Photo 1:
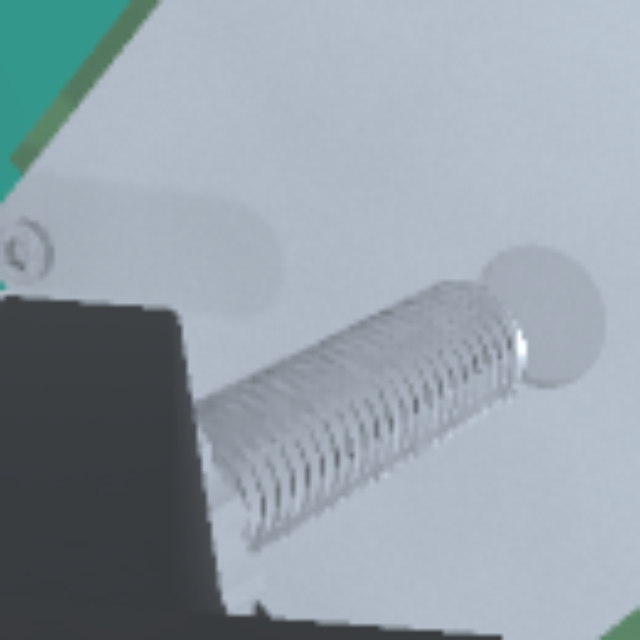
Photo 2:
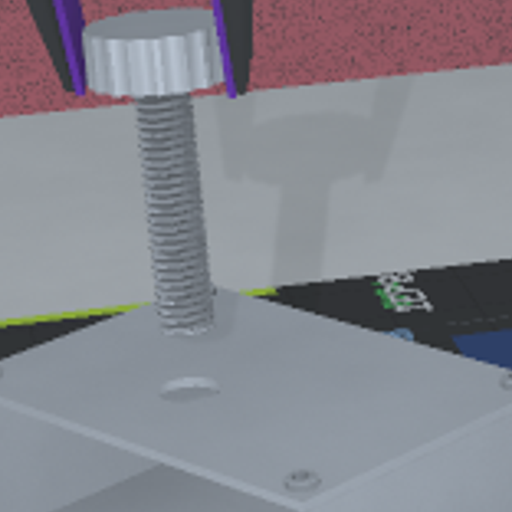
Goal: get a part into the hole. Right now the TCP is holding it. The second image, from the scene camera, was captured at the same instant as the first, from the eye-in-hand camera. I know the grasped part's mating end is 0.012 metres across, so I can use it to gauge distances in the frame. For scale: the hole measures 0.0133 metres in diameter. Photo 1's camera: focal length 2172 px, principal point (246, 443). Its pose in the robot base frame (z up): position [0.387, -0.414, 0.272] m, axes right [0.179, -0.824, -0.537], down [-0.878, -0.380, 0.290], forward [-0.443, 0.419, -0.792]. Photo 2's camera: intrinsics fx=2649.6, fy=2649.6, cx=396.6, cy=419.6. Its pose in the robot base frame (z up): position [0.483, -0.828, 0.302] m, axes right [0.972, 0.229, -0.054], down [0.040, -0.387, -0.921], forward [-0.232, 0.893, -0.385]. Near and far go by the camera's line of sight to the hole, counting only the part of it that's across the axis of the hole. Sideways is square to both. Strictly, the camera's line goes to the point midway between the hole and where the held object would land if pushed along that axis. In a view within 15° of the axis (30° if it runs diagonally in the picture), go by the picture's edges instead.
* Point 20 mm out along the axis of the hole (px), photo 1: (433, 376)
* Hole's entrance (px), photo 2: (188, 389)
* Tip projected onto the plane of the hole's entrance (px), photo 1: (536, 306)
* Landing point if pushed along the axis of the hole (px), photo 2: (192, 388)
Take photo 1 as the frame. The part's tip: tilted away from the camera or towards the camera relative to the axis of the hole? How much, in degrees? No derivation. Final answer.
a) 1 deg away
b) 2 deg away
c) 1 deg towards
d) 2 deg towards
d
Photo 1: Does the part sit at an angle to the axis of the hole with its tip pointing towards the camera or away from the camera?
Towards
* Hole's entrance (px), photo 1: (537, 317)
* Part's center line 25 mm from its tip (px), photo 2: (174, 209)
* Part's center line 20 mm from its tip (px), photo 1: (340, 414)
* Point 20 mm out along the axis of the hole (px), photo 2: (180, 298)
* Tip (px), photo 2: (187, 327)
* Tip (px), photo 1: (467, 345)
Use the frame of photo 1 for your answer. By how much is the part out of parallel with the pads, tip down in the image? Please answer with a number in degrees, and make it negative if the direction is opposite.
-4
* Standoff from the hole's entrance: 13.5 mm
